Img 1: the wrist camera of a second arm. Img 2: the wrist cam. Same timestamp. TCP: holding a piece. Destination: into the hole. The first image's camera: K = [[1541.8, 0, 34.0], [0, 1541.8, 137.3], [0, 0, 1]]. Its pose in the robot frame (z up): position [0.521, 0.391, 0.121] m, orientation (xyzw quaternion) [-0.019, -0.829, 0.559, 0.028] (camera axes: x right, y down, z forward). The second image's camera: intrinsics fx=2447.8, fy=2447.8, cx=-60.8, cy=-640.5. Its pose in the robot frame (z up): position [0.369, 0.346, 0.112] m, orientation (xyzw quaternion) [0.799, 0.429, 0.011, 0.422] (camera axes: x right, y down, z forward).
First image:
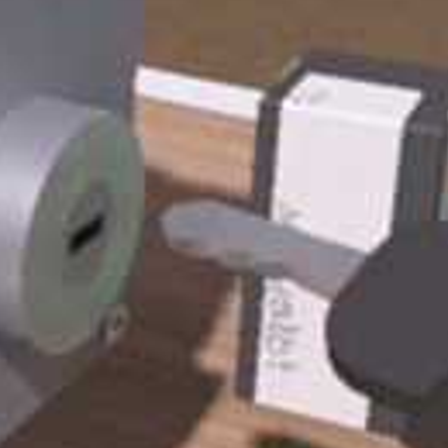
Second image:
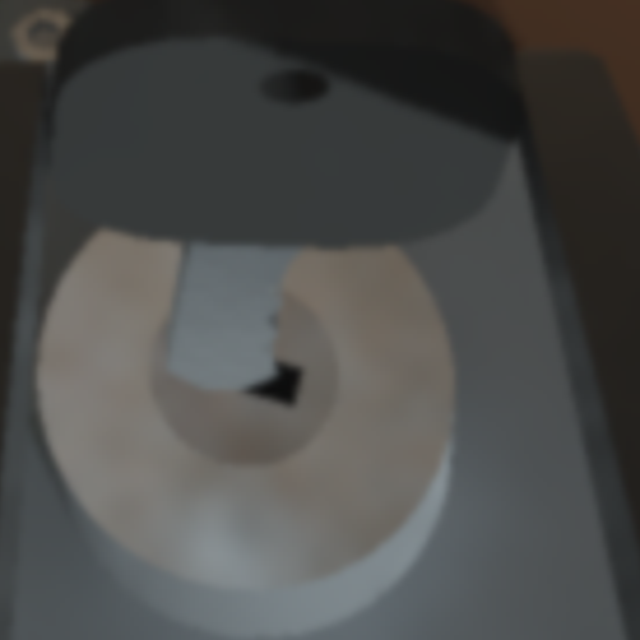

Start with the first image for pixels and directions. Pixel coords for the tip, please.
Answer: x=168, y=219

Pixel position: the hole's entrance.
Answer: x=86, y=234

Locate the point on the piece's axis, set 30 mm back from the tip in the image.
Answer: x=399, y=299

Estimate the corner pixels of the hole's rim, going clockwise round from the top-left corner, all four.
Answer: x=69, y=235, x=103, y=211, x=102, y=233, x=68, y=258

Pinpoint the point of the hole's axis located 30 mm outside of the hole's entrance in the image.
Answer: x=314, y=298

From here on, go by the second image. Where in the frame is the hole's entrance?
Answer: x=243, y=371

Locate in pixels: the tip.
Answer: x=220, y=371

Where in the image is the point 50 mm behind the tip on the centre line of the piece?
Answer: x=301, y=19

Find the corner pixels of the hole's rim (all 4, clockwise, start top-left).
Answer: x=194, y=335, x=304, y=368, x=294, y=408, x=182, y=373

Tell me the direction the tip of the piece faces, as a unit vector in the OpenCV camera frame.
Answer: [0.00, 0.69, 0.73]

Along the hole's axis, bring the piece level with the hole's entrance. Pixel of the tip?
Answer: x=226, y=436

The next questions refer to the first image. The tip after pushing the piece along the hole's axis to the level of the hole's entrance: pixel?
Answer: x=87, y=197

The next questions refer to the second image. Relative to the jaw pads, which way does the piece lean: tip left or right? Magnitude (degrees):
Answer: left, 7°

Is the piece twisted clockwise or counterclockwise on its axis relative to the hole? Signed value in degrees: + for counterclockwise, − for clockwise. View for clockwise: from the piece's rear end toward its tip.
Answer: +18

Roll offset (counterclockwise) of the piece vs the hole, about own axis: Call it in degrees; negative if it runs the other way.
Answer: +18

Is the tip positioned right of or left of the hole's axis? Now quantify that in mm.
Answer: left, 1.7 mm

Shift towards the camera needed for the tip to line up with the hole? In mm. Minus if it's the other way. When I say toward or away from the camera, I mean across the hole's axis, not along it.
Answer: -4.7

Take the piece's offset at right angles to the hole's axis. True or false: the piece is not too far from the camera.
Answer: True

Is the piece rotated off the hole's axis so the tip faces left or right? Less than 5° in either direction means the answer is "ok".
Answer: left

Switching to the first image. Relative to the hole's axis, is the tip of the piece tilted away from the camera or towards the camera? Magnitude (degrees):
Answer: away, 7°

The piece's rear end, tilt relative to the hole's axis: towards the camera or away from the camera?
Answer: towards
